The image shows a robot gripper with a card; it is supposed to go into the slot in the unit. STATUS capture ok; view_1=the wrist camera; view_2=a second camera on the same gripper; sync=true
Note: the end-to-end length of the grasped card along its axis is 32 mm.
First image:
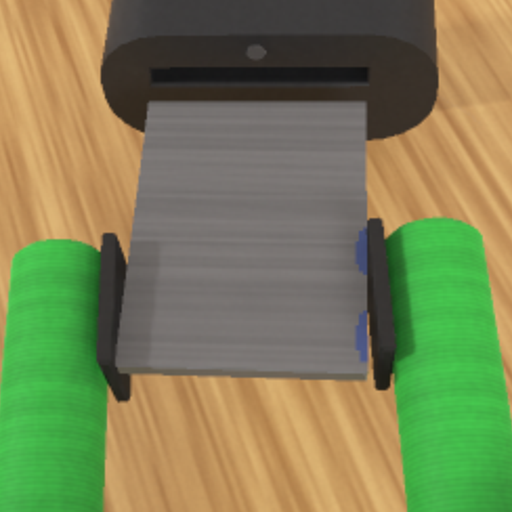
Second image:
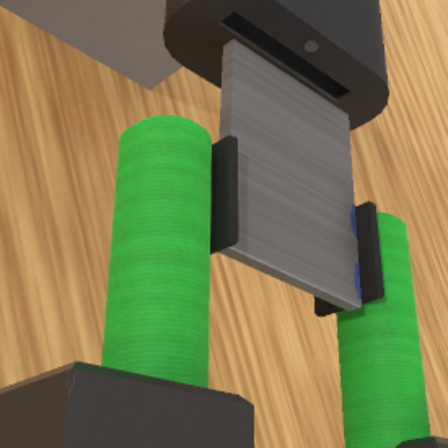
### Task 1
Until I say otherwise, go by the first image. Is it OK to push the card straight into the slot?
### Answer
Yes. It's lined up and straight, so guide it straight in.

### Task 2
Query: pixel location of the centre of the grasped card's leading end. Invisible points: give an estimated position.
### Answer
[256, 106]

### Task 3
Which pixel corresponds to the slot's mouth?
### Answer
[258, 77]

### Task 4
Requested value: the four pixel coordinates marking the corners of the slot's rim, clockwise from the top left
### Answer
[148, 69], [368, 68], [367, 84], [152, 84]

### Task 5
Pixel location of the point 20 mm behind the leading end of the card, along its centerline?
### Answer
[246, 263]

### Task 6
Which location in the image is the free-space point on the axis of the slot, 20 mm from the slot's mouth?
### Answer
[248, 228]

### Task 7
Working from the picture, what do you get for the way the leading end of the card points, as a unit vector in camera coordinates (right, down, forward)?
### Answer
[0.07, -0.85, 0.53]

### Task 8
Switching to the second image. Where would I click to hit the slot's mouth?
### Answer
[288, 59]

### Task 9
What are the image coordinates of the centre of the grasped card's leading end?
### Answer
[289, 81]

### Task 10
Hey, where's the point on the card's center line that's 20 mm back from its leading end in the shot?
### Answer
[291, 198]

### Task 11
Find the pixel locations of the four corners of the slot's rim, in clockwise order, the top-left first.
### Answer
[220, 23], [234, 13], [350, 92], [336, 100]

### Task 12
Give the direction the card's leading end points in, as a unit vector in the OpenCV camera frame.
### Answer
[0.01, -0.82, 0.57]

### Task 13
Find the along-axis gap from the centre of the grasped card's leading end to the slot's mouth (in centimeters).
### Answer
0.4 cm

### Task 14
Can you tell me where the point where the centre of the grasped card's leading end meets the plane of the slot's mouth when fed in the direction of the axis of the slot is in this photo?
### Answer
[288, 60]

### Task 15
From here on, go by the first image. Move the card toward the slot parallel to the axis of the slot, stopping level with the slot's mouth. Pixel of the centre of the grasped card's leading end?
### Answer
[258, 77]
